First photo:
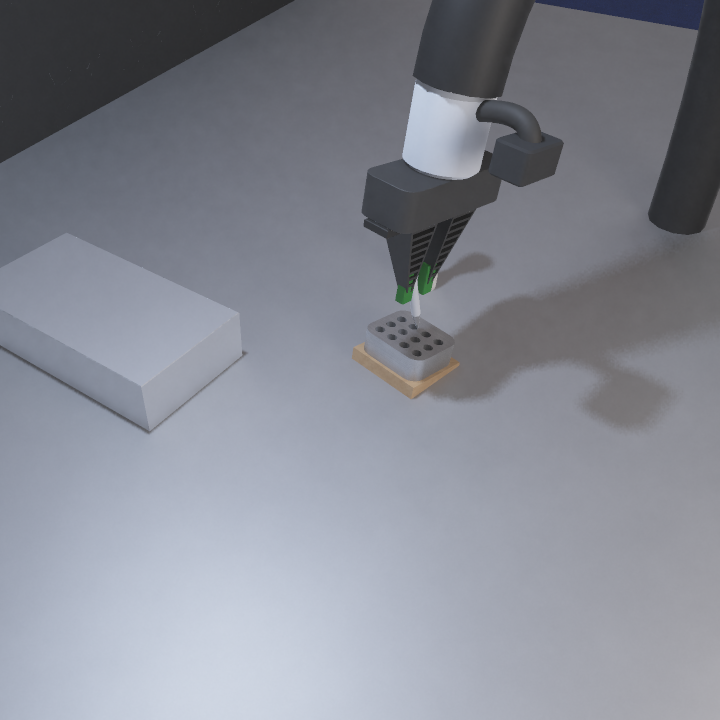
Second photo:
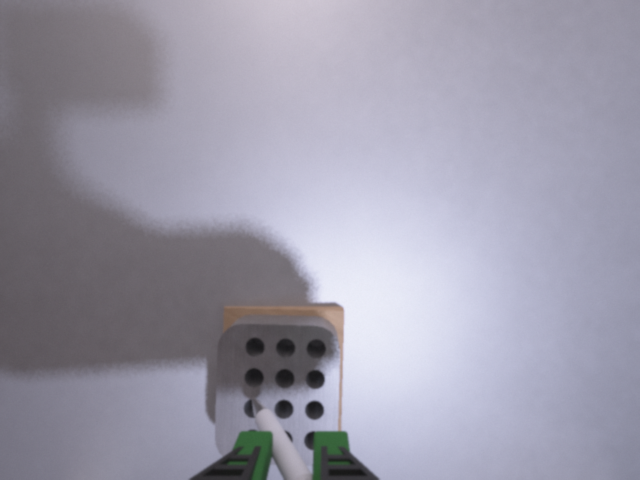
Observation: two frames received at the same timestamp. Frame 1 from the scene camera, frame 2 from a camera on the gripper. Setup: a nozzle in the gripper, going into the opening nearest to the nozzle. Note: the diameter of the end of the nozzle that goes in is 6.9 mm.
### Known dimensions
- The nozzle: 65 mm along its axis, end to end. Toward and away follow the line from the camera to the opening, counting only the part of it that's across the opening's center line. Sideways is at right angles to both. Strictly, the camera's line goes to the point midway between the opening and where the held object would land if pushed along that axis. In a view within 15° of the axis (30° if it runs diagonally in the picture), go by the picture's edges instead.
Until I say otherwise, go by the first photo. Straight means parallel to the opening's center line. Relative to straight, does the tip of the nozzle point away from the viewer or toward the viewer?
away
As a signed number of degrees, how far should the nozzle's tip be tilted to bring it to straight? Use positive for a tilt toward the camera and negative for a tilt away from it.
+20°
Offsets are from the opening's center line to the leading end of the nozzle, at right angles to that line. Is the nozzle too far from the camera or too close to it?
Too close to the camera, by 2 mm.
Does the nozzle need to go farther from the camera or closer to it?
Farther from the camera, by 2 mm.
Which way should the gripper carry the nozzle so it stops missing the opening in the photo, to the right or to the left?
It should carry it to the left.
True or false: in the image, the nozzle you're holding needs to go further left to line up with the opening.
True
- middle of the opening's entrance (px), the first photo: (413, 326)
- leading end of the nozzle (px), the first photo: (417, 328)
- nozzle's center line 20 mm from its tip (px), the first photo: (415, 313)
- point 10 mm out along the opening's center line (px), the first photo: (415, 316)
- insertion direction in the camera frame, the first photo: [-0.14, 0.81, 0.58]
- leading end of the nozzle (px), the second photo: (253, 398)
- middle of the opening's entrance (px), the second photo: (253, 408)
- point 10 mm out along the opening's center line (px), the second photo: (248, 419)
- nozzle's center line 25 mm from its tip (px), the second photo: (267, 424)
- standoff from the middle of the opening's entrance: 0 mm
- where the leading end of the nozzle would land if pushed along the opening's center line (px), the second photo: (253, 398)
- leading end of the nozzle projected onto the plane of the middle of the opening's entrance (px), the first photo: (417, 329)
